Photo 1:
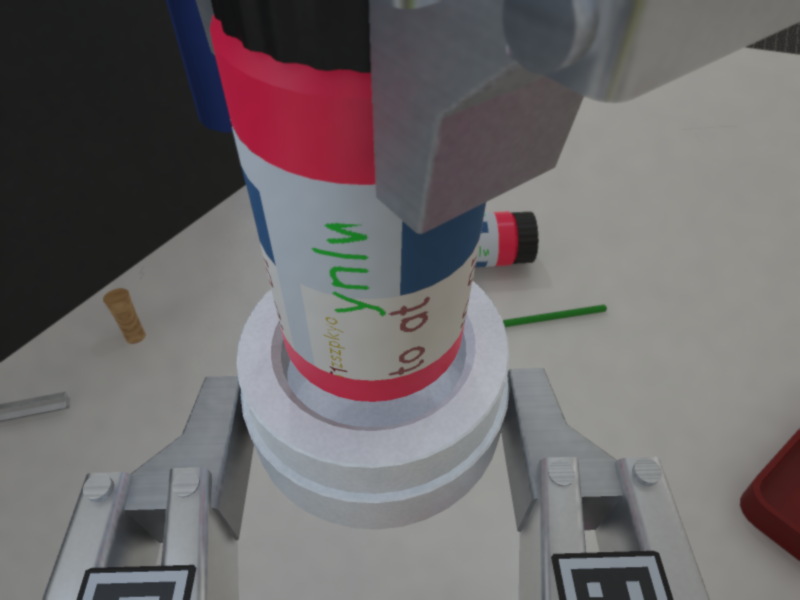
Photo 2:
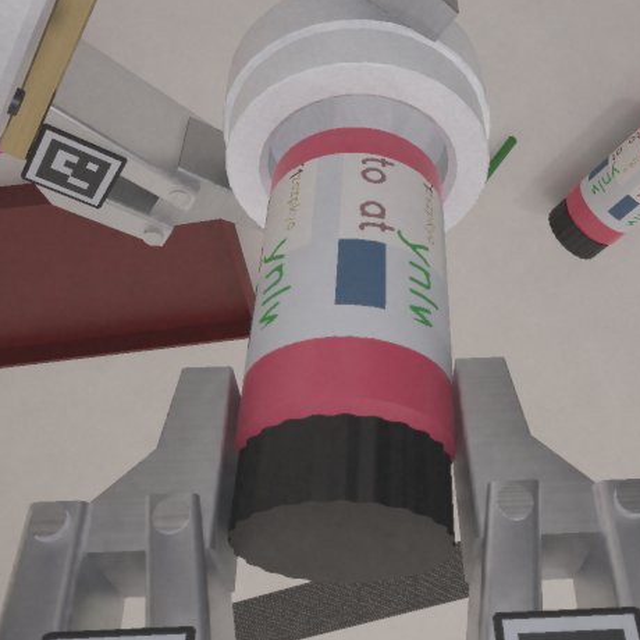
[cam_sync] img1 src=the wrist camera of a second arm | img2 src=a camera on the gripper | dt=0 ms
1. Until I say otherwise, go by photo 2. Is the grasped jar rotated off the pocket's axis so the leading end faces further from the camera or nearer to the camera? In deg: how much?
0°
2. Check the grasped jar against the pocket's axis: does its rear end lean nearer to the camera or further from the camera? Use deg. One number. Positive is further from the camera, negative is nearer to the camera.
0
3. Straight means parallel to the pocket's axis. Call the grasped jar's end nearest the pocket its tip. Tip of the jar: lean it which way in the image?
Left
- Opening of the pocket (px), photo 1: (373, 339)
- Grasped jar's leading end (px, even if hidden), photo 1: (373, 329)
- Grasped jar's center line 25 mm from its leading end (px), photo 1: (370, 231)
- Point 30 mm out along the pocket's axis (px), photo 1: (365, 218)
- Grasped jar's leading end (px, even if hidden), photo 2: (357, 186)
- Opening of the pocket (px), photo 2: (358, 173)
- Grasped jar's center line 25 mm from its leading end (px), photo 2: (353, 286)
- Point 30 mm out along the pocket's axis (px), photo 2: (361, 293)
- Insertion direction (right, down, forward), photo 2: [-0.04, -0.78, 0.63]
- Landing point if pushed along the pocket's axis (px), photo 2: (357, 173)
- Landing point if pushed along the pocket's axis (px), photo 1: (374, 340)
